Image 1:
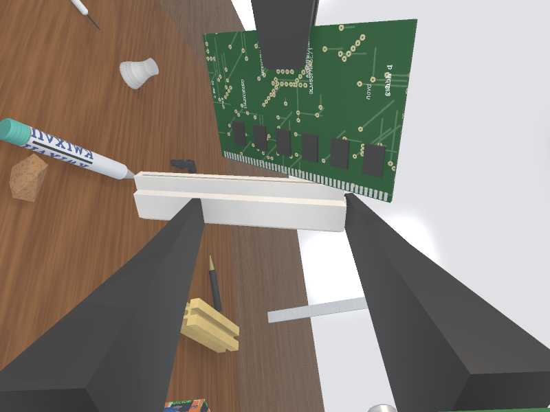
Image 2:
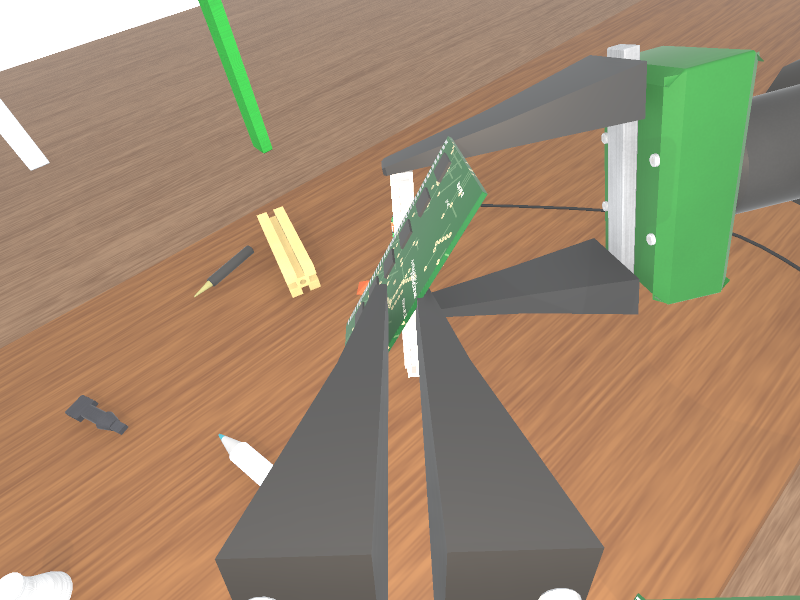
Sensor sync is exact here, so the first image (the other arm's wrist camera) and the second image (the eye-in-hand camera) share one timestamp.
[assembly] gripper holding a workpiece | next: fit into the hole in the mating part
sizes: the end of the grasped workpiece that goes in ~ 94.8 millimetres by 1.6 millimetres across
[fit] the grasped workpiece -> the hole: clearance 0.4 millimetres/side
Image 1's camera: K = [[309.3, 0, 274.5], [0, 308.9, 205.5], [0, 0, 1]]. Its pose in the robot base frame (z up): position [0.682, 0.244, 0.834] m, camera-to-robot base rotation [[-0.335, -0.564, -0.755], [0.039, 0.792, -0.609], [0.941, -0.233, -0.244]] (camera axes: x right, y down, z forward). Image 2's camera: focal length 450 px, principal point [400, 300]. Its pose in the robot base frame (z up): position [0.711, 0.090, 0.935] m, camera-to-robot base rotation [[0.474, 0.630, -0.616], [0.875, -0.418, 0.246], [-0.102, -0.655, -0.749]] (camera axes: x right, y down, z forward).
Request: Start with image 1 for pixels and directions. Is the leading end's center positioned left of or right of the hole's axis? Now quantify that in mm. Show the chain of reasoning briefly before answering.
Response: Leading end at [291, 175], hole at [235, 178]
Gap along the axis ≈ 0.7 mm
Pushed straight in, it lands at [291, 176]
Its miss has a component of 55.7 px right
Scale that way ≈ 2.14 px/mm
Offset = 55.7 / 2.14 = 26.0 mm
=> right, 26.0 mm
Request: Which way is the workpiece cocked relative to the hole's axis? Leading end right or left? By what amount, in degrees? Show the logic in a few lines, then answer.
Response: Leading end at [291, 175]
30 mm back along its center line: [288, 110]
If it were straight, that would be at [292, 109]
The difference has a component of 3.8 px left
At about 2.37 px/mm, that's 3.8 / 2.37 = 1.6 mm
Its tail end leans asin(1.6 / 30) = 3° that way, so its leading end points right
=> right, 3°
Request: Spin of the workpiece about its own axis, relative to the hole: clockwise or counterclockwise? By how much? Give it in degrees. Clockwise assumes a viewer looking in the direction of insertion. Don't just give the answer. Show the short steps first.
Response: Across its leading end, its midline runs from [226, 157] to [384, 200]
Matched to the hole, that would run from [200, 174] to [392, 175]
So it's rolled about 31° clockwise
=> clockwise, 31°
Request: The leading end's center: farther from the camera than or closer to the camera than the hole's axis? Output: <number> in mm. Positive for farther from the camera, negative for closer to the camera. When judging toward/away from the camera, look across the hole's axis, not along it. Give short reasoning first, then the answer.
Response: Image 1: leading end at [291, 175], hole at [235, 178]
Image 2: leading end at [392, 241], hole at [408, 292]
Let g be the gap along the axis, d the offset away from image 1's camera, and s the offset to the right in image 1
s ≈ 26.1 mm
In image 1 it looks -0.3 mm out along the axis: 0.92 g + 0.38 d - 0.04 s = -0.3
In image 2 it looks -5.6 mm across the axis (right is positive): -0.98 d - 0.21 s = -5.6
Solving: g = 0.8 mm, d = 0.1 mm
=> +0.1
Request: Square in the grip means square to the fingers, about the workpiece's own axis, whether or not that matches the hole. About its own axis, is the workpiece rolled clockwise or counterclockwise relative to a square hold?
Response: clockwise
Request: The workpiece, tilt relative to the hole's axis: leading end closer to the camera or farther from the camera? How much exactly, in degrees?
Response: farther, 2°
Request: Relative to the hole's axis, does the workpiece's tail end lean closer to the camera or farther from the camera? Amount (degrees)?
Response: closer, 2°
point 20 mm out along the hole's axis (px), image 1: [232, 136]
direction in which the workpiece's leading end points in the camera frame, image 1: [0.07, 0.86, 0.50]
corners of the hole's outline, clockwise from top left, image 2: [399, 192], [405, 191], [416, 371], [411, 371]
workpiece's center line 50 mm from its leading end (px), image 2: [400, 308]
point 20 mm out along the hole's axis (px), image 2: [410, 316]
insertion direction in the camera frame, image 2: [-0.01, -0.51, 0.86]
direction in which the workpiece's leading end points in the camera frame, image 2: [-0.06, -0.55, 0.83]
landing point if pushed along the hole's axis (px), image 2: [392, 240]
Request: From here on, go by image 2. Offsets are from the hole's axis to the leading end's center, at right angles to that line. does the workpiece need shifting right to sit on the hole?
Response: yes
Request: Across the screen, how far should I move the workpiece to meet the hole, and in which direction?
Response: 6.4 mm to the right
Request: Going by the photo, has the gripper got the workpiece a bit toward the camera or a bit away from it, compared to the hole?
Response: A bit toward the camera, 25.3 mm.
